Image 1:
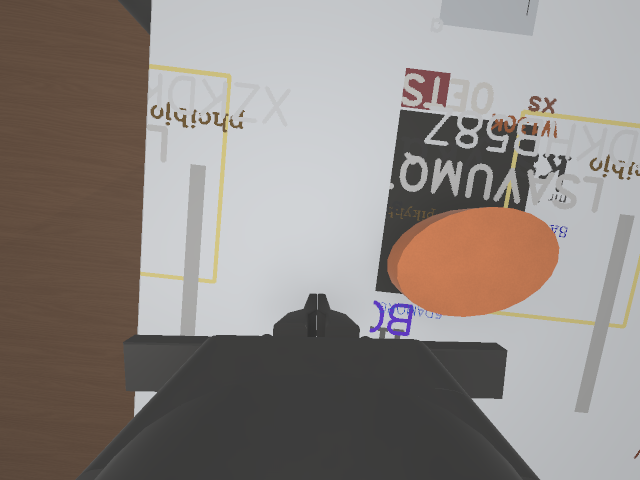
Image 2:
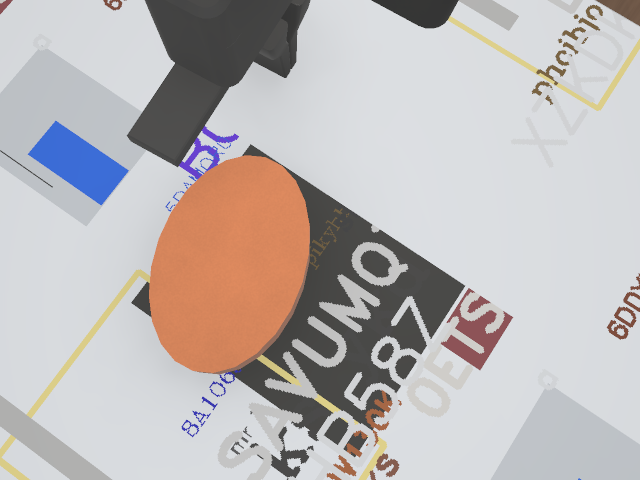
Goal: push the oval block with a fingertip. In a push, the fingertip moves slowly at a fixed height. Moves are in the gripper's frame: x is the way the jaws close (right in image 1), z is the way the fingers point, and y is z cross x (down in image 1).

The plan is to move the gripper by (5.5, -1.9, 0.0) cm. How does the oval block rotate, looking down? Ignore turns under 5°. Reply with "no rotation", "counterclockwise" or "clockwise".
no rotation

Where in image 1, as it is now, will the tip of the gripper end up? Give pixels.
(418, 283)

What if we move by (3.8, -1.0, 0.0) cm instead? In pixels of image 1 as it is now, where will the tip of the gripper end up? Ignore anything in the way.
(385, 297)

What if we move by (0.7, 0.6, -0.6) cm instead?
(329, 330)

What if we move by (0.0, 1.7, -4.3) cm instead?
(314, 403)
